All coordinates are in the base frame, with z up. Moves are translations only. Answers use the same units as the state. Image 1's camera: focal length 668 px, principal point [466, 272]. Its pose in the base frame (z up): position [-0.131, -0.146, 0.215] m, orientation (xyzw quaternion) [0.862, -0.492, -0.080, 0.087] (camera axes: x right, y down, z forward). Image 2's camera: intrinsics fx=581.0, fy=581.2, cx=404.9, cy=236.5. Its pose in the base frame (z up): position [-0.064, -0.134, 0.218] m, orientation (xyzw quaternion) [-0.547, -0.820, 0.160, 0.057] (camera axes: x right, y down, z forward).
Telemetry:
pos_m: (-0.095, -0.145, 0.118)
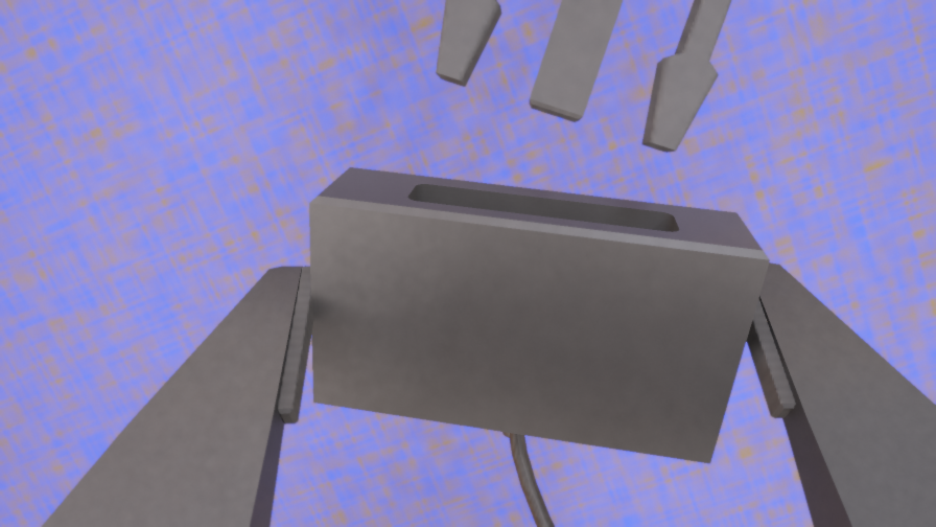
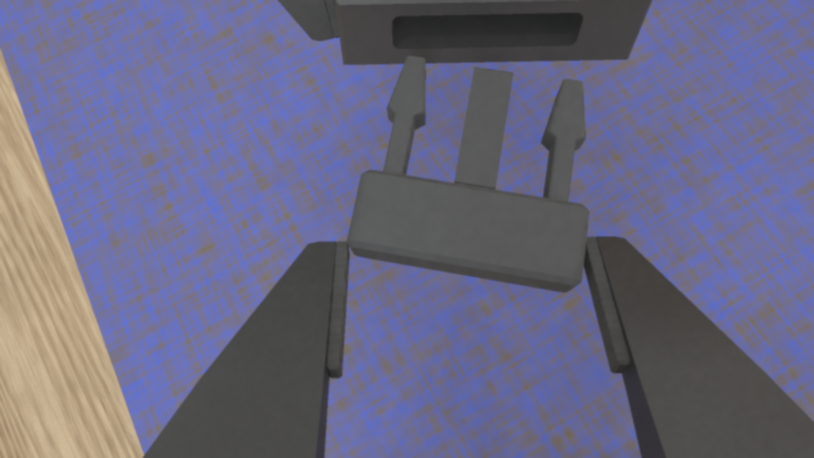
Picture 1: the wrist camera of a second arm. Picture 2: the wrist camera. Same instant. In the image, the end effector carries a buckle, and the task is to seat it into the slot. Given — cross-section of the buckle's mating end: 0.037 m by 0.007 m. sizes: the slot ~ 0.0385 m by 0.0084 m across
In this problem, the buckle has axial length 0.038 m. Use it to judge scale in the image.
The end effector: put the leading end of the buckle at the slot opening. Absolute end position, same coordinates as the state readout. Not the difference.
(-0.107, -0.151, 0.115)
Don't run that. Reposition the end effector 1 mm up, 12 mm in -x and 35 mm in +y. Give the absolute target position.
(-0.107, -0.110, 0.119)
